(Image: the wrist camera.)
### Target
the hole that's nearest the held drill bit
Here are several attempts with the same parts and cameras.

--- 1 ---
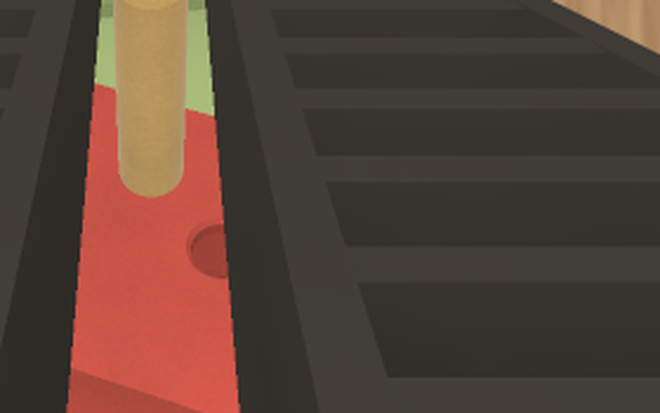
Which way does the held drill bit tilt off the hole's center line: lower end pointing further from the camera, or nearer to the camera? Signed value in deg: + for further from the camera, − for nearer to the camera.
+8.8
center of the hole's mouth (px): [223, 247]

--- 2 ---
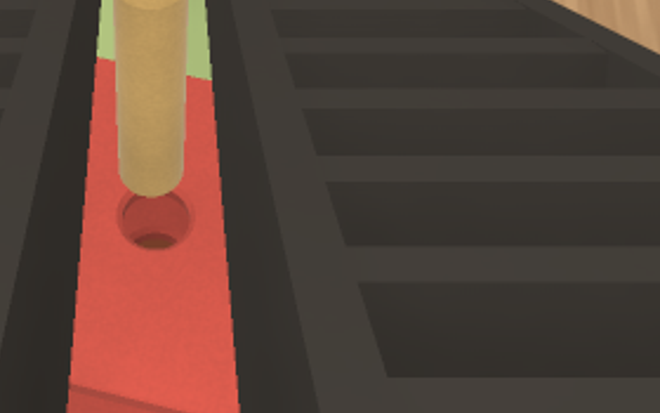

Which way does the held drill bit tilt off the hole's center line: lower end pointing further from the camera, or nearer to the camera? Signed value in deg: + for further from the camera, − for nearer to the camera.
0.0
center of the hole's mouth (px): [155, 215]

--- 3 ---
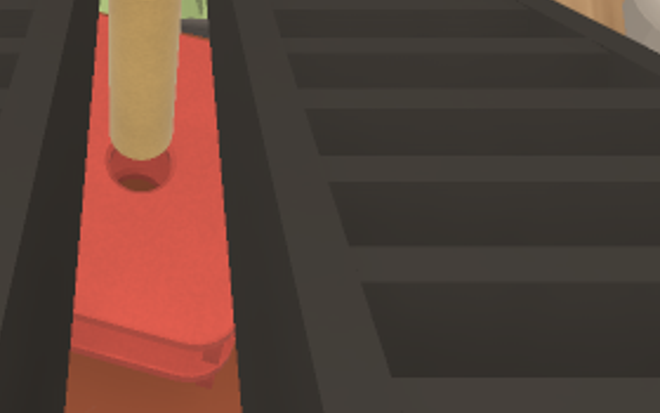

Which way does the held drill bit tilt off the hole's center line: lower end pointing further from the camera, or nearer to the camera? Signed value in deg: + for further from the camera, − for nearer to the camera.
+2.0
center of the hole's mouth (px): [140, 160]

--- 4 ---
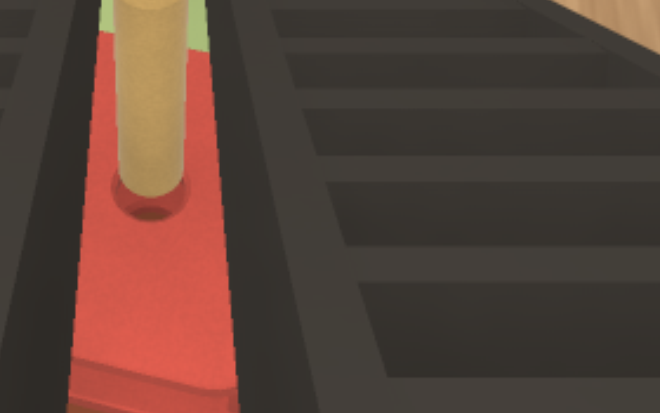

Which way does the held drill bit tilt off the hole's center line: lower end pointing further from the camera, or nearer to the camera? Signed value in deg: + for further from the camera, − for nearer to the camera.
0.0
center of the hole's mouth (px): [151, 186]

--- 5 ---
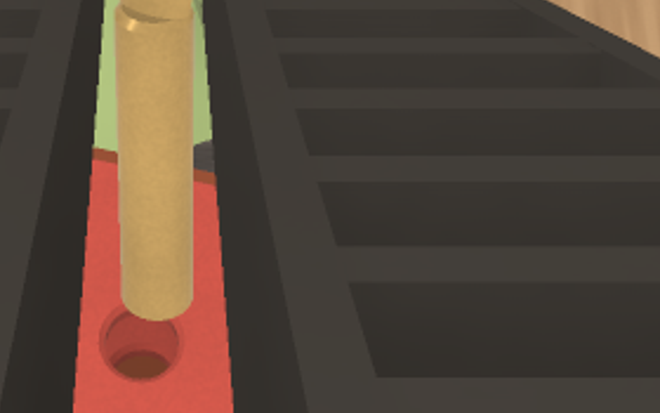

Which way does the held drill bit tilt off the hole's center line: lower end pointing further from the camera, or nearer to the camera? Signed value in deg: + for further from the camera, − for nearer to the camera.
-20.3
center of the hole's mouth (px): [141, 339]

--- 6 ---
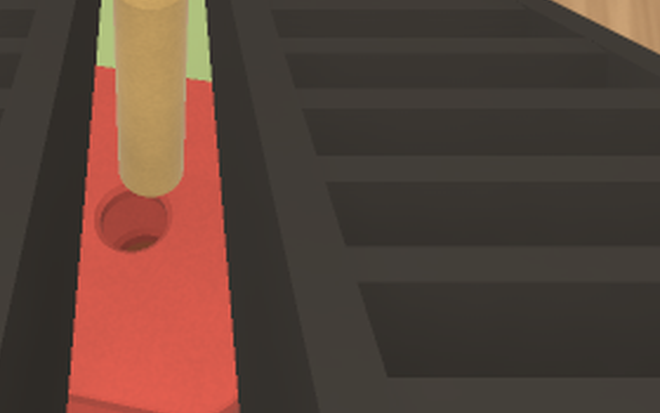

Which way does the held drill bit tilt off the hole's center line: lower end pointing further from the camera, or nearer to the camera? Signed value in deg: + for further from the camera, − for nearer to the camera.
+1.9
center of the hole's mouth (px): [133, 216]

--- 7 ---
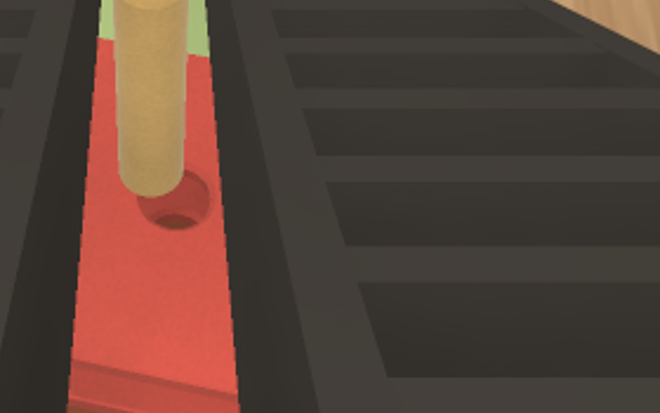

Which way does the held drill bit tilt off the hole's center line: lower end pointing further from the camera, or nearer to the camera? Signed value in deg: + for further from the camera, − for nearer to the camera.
0.0
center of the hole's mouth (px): [176, 195]

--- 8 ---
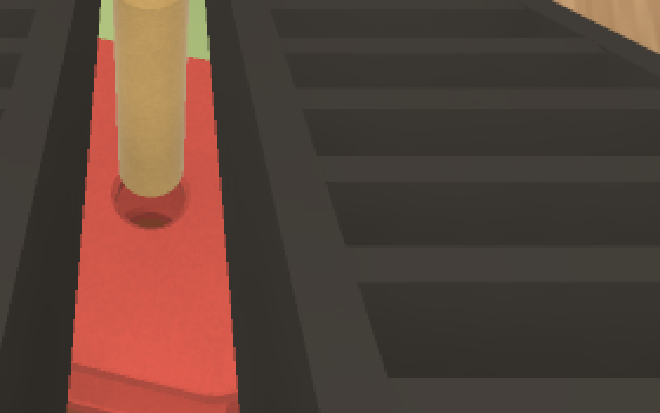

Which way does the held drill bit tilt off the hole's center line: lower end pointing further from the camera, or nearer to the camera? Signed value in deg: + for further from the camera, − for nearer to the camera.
-0.1
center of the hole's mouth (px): [150, 193]
